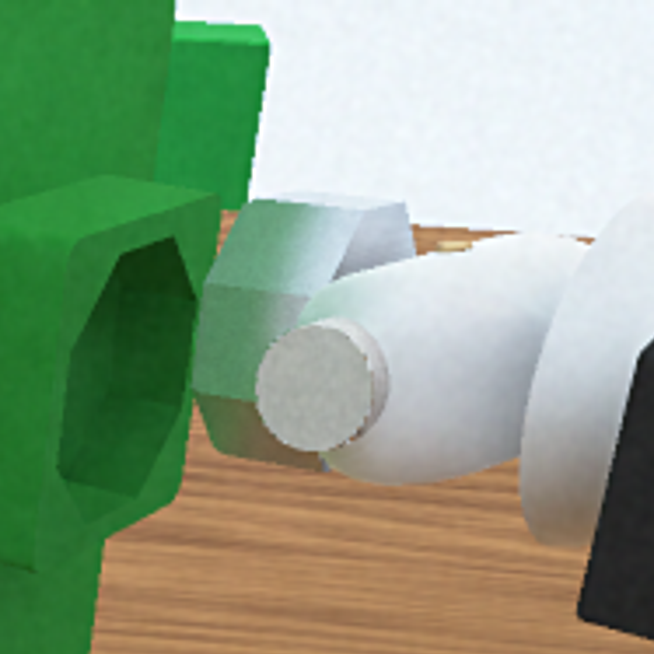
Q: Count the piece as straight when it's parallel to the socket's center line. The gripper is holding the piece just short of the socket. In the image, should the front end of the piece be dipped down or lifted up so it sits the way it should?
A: up

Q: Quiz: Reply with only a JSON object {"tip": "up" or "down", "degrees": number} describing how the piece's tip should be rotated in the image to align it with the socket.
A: {"tip": "up", "degrees": 3.2}

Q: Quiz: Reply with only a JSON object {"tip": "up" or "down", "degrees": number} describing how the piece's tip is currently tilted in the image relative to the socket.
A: {"tip": "down", "degrees": 3.2}

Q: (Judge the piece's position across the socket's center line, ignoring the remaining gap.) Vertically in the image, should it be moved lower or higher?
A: Lower

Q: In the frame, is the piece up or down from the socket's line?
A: It's up from the line in the frame.

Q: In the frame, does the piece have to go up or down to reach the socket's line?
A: It has to go down in the frame.

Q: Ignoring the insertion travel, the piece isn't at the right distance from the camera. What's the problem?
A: It's too close to the camera.
